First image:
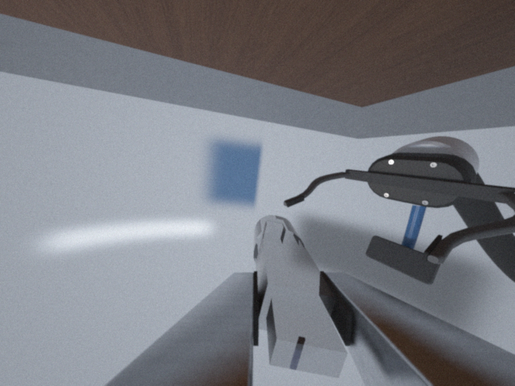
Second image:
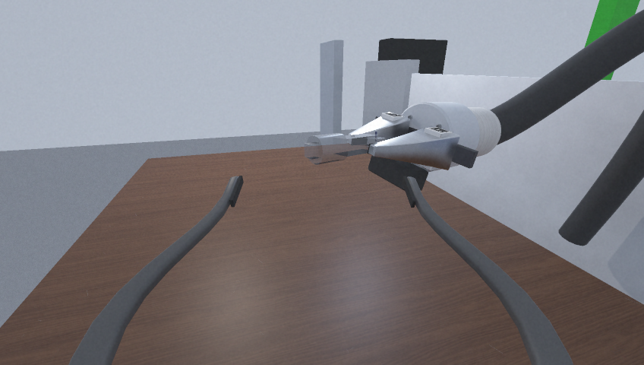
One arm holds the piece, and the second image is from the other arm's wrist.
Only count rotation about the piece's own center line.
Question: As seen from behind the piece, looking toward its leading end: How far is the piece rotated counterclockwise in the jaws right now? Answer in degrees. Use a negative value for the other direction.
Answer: -13

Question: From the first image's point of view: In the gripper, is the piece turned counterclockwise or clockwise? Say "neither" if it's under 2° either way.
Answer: clockwise

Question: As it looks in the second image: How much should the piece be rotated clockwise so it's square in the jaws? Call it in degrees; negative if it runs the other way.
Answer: 13

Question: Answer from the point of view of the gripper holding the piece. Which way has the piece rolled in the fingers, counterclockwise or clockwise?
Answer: clockwise
